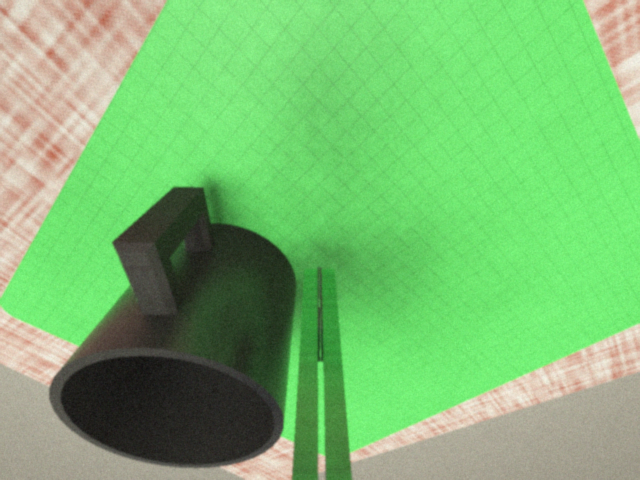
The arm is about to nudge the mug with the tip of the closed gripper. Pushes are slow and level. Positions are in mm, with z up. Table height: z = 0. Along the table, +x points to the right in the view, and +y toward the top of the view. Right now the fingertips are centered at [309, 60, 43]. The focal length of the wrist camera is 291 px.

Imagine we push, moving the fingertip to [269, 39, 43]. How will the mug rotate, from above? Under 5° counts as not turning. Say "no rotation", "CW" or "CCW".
no rotation

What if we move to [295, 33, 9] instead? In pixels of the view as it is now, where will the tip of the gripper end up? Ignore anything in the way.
[294, 280]

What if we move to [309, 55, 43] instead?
[319, 293]
